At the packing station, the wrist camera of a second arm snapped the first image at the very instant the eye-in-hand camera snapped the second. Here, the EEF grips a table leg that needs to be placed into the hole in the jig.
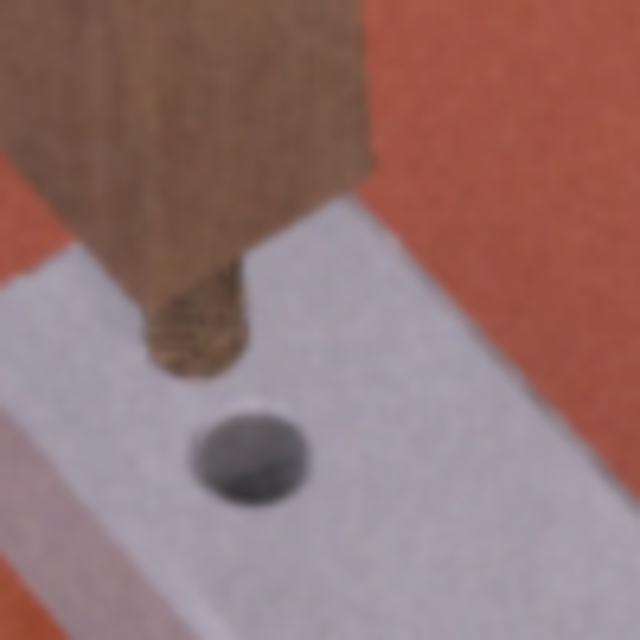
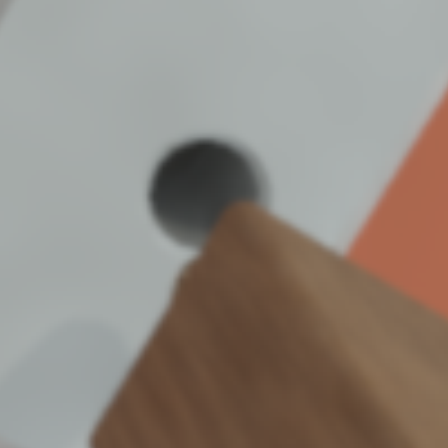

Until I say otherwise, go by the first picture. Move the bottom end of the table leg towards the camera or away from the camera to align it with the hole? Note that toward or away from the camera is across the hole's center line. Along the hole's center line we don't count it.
Towards
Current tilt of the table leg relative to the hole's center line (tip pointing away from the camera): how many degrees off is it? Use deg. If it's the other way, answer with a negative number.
0
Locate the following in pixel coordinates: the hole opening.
(254, 452)
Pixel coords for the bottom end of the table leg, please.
(197, 340)
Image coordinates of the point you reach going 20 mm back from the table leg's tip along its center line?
(182, 176)
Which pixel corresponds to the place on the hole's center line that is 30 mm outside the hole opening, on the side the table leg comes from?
(237, 217)
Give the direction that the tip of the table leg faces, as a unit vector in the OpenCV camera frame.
[0.02, 0.51, 0.86]
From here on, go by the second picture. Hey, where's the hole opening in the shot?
(205, 197)
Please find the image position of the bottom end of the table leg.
(221, 298)
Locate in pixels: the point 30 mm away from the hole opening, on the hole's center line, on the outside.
(285, 310)
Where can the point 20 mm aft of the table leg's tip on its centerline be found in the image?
(275, 381)
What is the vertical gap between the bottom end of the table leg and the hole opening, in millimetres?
11.4
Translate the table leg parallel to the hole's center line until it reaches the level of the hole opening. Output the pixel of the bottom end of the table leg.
(194, 256)
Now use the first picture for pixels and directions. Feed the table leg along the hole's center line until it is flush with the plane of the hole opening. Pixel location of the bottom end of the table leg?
(204, 425)
